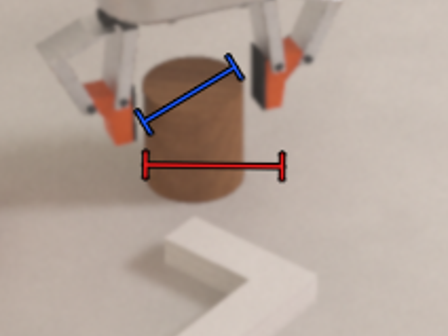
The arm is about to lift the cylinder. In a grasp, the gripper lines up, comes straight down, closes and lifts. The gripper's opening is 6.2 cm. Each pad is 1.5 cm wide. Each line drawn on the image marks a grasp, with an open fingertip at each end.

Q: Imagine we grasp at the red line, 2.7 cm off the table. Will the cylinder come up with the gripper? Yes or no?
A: No
